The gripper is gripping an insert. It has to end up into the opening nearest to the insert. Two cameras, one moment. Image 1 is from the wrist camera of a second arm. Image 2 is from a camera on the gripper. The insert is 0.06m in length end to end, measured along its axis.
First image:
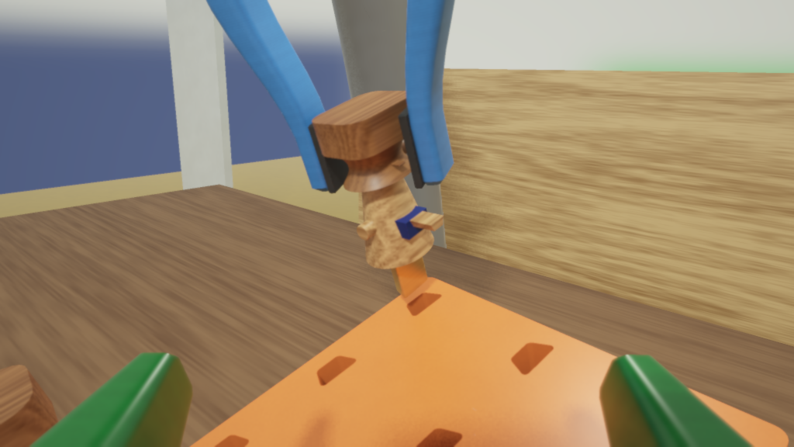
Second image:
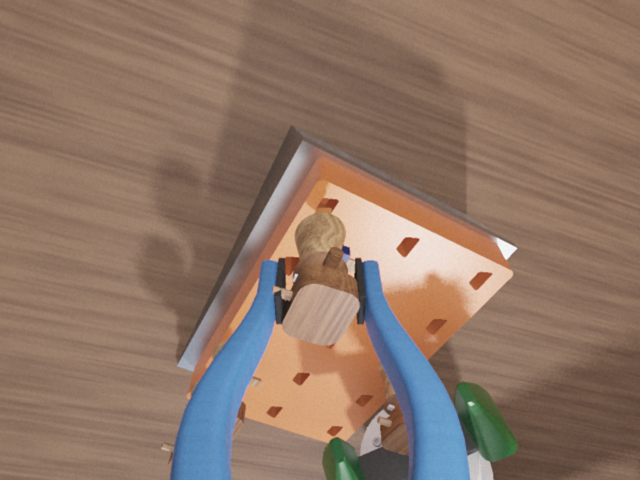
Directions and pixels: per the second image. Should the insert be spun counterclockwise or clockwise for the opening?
Clockwise
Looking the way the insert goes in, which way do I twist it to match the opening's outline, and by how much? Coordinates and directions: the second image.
Clockwise, 6°
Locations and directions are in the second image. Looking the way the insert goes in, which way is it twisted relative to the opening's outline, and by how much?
Counterclockwise, 6°
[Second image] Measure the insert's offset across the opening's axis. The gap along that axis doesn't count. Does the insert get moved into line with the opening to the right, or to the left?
right
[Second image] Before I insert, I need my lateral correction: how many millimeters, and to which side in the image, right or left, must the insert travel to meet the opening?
2.4 mm, right
